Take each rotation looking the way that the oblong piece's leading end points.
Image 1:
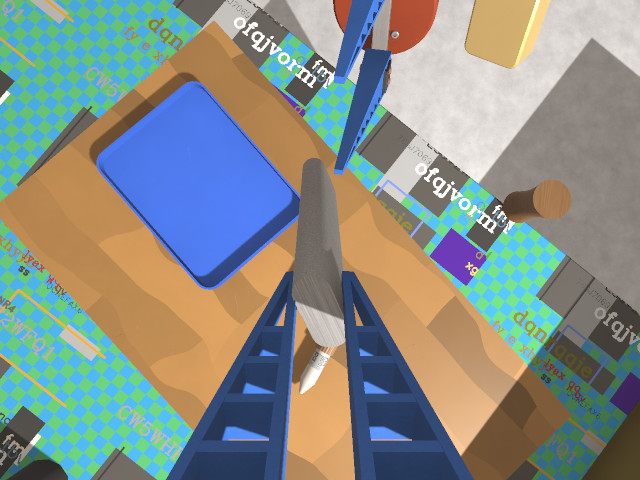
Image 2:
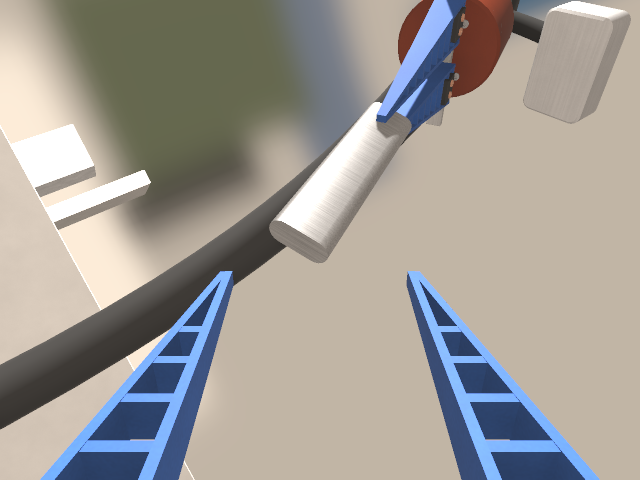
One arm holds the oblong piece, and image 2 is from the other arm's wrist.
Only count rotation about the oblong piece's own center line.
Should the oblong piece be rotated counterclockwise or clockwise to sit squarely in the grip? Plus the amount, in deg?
21.2° clockwise
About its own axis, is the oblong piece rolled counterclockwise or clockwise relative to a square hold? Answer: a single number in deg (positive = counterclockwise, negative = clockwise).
+21.2
